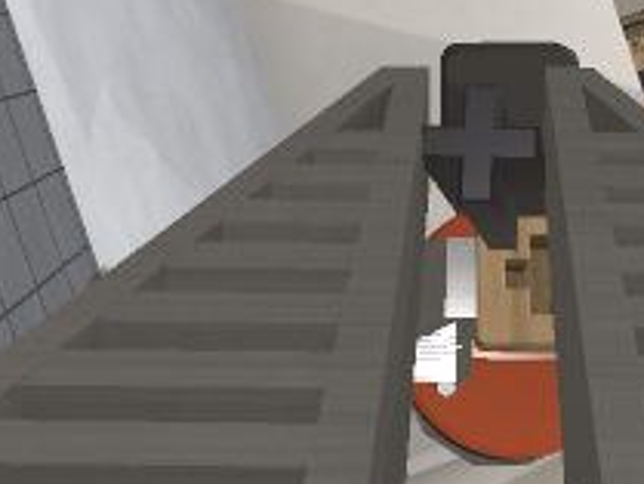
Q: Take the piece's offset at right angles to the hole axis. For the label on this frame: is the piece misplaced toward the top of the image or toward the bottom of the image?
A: Top
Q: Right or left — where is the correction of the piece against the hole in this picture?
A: Right
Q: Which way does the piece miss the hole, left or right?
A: left
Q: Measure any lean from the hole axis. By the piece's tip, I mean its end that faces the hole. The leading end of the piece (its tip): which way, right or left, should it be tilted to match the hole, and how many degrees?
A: Left, 6°
